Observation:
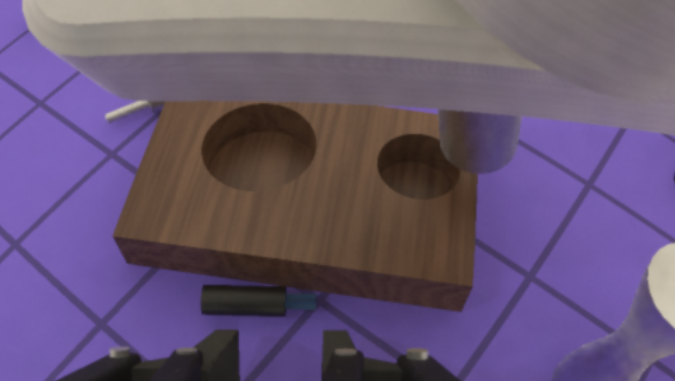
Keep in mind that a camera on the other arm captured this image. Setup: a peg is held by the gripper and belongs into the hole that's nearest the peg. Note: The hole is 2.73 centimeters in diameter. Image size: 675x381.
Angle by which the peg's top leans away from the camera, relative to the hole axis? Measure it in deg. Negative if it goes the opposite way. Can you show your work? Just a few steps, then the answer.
Bottom at (478, 139)
10 mm back along its center line: (479, 122)
If it were straight, that would be at (485, 117)
The difference has a component of 4.9 px towards the camera
At about 2.39 px/mm, that's 4.9 / 2.39 = 2.1 mm
Its top leans asin(2.1 / 10) = 12° that way, so its bottom points away from the camera
Final answer: -12

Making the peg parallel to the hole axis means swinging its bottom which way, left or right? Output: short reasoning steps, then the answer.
Bottom at (478, 139)
10 mm back along its center line: (479, 122)
If it were straight, that would be at (485, 117)
The difference has a component of 4.6 px left
At about 3.39 px/mm, that's 4.6 / 3.39 = 1.4 mm
Its top leans asin(1.4 / 10) = 8° that way, so its bottom points right
Final answer: left

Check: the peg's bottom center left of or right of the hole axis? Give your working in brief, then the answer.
Bottom at (478, 139), hole at (418, 165)
Gap along the axis ≈ 14.5 mm
Pushed straight in, it lands at (470, 168)
Its miss has a component of 50.3 px right
Scale that way ≈ 3.08 px/mm
Offset = 50.3 / 3.08 = 16.3 mm
Final answer: right
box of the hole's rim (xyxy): [376, 133, 460, 199]
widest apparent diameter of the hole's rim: 84 px
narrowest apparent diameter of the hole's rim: 65 px
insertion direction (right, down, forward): [0.00, 0.45, 0.89]
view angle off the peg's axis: 31 degrees
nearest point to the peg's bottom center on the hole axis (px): (424, 136)
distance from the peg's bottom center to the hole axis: 16.9 mm
